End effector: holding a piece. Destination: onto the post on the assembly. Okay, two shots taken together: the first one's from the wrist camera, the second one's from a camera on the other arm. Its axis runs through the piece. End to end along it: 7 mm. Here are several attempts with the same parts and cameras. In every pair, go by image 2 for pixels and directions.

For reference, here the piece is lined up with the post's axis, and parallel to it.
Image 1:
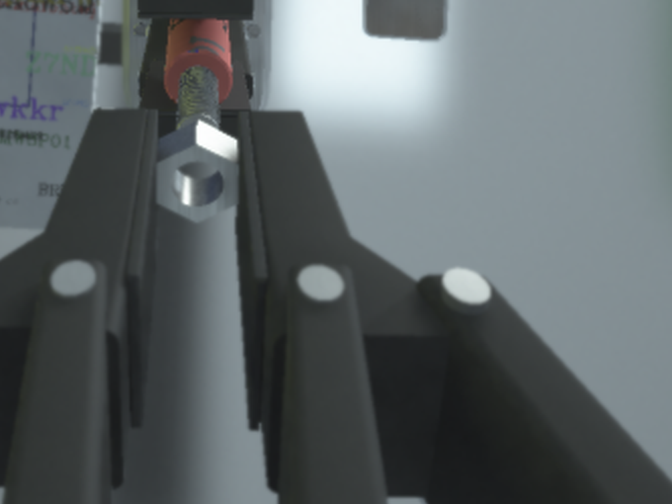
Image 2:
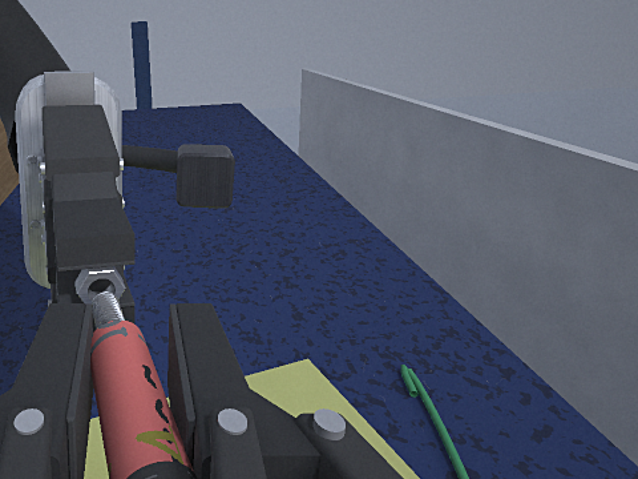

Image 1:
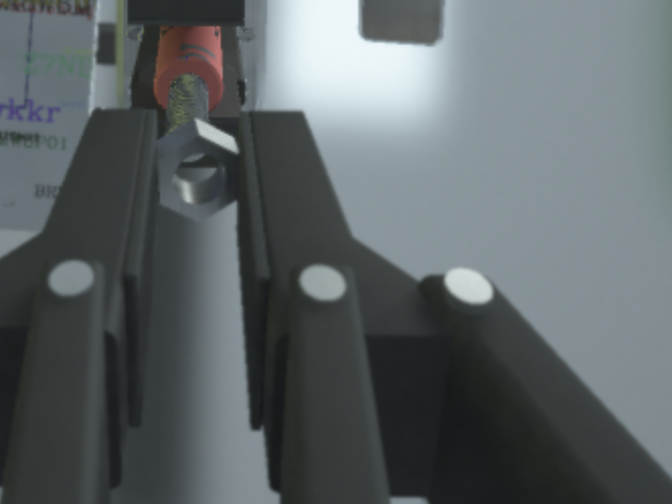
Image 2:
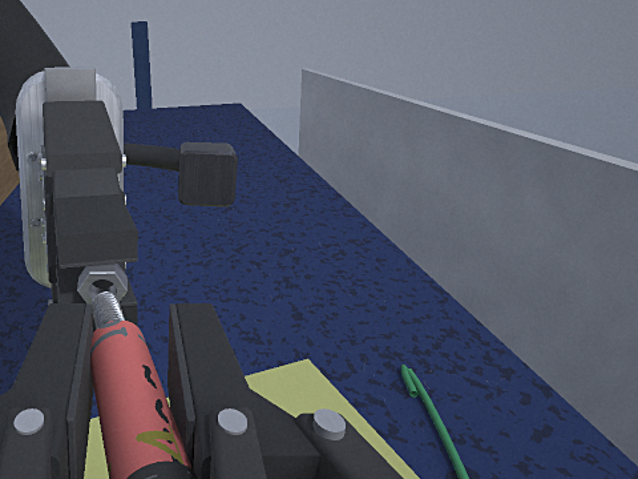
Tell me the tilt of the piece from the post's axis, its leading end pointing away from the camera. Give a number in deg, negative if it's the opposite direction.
5.0
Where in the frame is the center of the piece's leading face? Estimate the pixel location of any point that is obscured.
[102, 291]

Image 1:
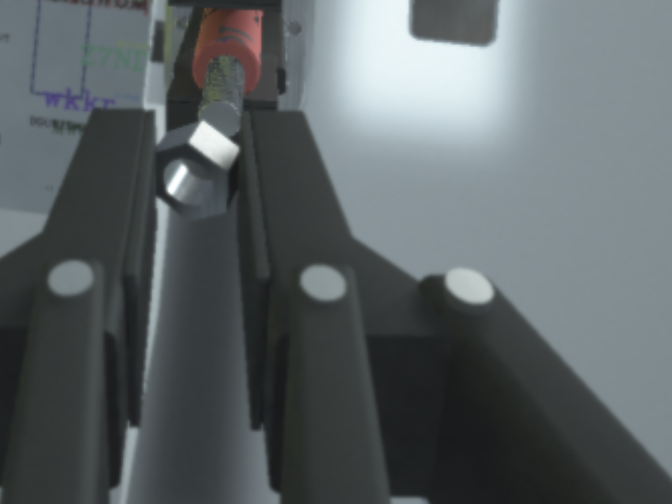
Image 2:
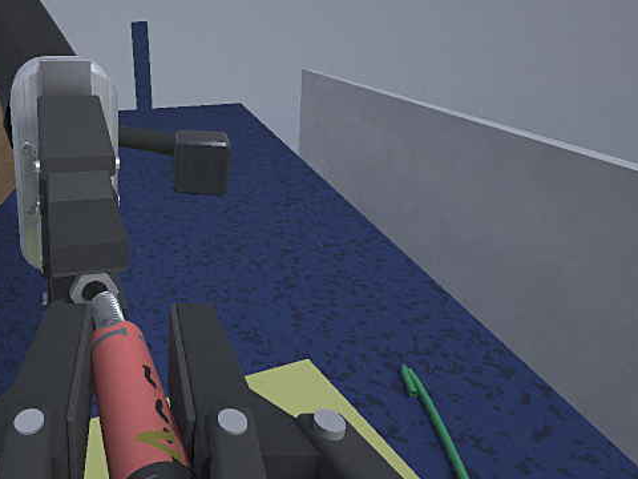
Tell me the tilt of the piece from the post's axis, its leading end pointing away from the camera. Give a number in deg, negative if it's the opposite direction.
-13.7
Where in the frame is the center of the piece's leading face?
[95, 294]

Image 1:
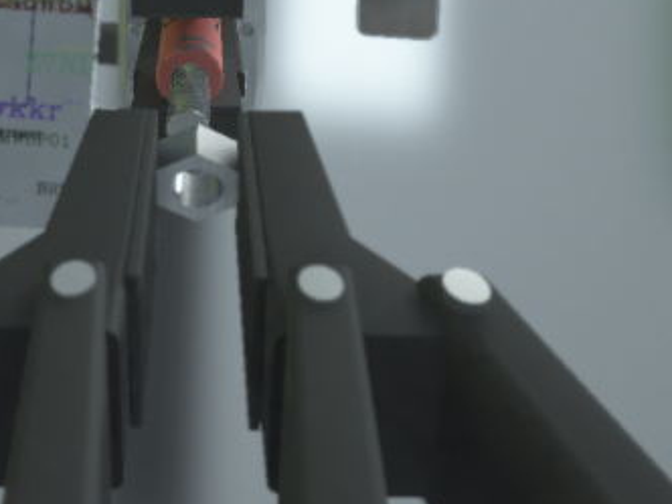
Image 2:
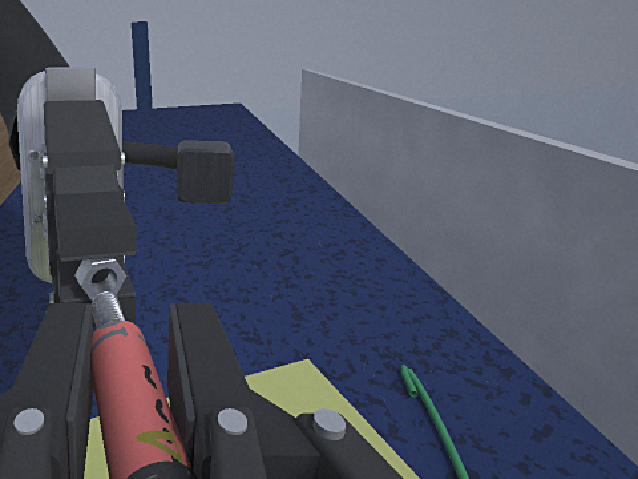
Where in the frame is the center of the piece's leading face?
[104, 281]

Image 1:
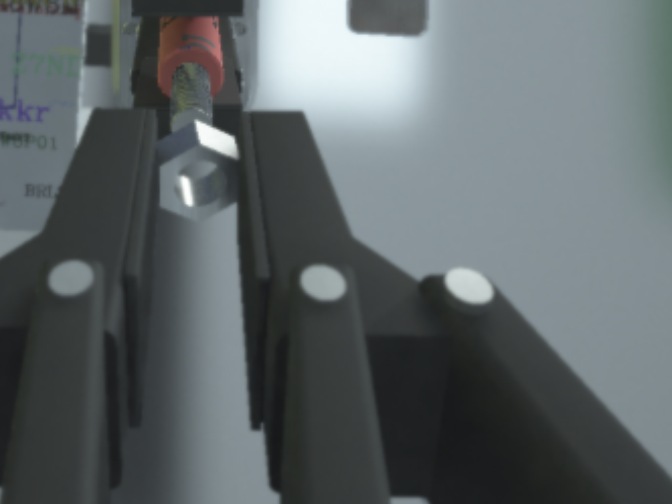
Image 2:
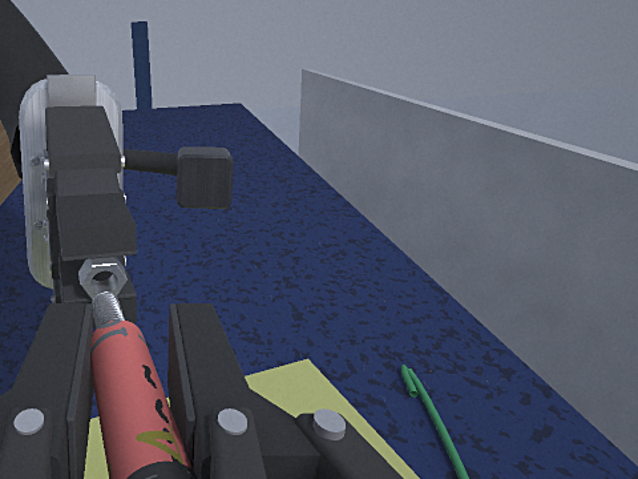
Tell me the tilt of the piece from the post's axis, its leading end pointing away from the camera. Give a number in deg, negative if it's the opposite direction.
6.2
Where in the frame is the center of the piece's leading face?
[104, 282]
